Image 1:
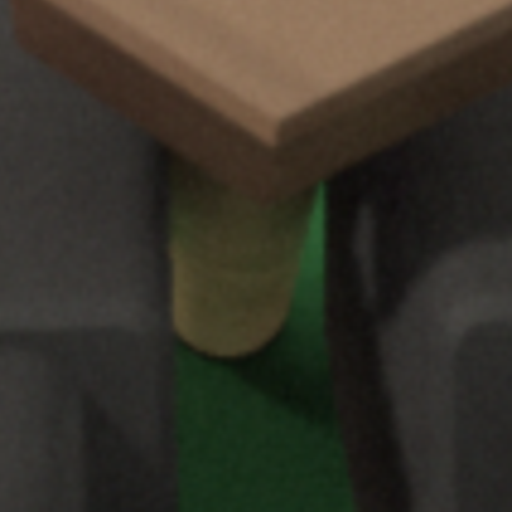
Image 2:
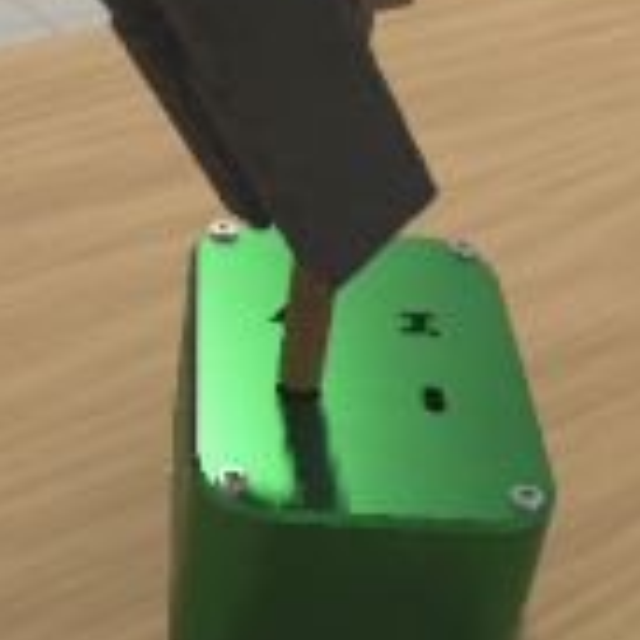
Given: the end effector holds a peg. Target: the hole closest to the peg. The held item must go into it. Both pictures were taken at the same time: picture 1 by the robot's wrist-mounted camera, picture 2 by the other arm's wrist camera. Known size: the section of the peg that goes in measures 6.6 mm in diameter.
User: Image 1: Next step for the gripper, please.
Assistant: It's lined up and straight, so push it straight in.

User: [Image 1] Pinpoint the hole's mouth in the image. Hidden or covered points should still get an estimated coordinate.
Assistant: [227, 297]

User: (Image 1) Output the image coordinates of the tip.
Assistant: [226, 290]

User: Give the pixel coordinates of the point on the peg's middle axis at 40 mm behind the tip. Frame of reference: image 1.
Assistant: [253, 87]

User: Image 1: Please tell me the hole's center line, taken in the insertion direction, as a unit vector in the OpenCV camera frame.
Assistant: [0.00, 0.41, 0.91]

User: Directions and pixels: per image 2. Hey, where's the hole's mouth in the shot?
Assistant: [298, 390]

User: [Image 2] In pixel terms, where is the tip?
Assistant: [299, 376]

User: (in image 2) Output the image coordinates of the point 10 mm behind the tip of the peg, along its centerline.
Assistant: [308, 316]

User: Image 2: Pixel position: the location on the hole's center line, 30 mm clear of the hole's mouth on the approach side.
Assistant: [324, 205]

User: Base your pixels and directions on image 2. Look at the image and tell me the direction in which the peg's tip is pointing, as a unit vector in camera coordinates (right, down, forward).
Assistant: [-0.01, 0.87, 0.50]

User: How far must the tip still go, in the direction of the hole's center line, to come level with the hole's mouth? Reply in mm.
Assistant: 2 mm

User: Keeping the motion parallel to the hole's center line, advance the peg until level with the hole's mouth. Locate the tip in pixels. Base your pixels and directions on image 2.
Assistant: [297, 390]

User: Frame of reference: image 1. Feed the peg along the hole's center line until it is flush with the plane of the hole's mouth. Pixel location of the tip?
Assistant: [225, 298]
